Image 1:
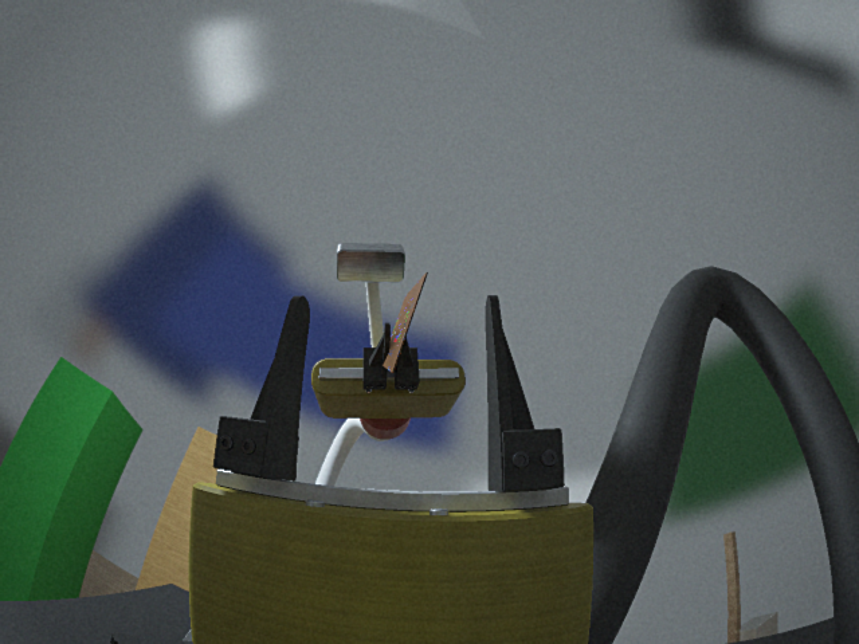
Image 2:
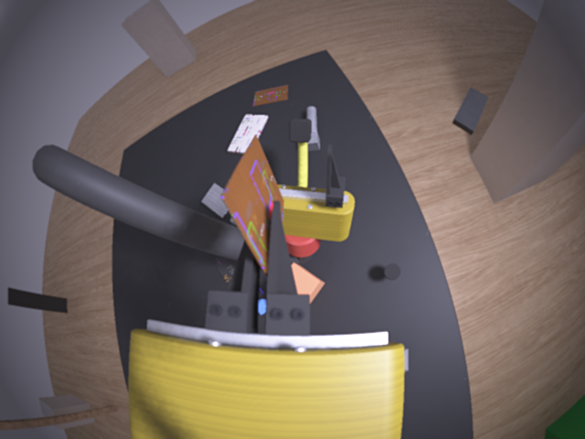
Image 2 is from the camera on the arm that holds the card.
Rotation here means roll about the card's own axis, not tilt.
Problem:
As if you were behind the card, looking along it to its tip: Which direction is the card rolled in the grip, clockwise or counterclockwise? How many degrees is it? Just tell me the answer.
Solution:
19° counterclockwise
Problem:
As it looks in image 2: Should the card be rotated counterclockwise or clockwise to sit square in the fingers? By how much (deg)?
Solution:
19° clockwise
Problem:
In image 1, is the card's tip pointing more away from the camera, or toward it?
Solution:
toward
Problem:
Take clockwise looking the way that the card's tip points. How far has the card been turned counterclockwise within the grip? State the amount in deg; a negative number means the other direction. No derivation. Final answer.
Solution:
19
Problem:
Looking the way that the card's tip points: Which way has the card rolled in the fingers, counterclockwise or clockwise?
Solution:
counterclockwise
